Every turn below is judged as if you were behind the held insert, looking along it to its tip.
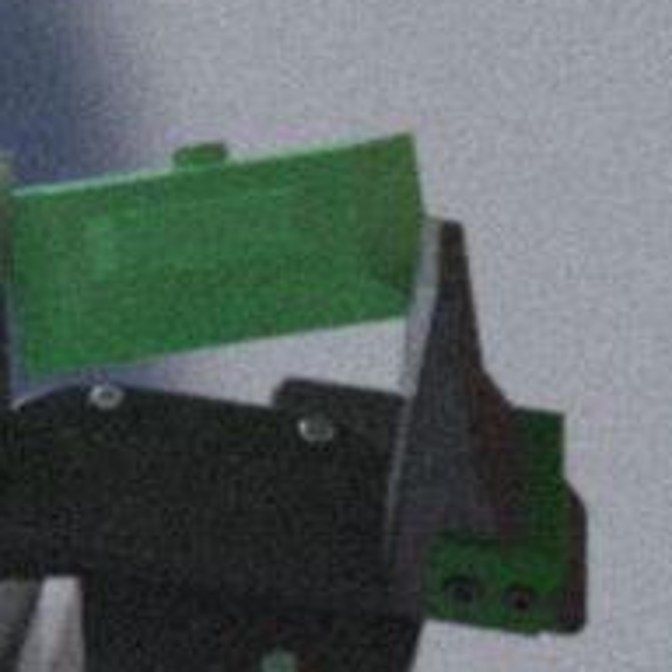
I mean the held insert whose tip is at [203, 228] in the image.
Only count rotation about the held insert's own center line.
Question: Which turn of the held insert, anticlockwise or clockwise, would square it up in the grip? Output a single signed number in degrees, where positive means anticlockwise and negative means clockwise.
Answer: 18
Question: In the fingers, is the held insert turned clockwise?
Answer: Yes
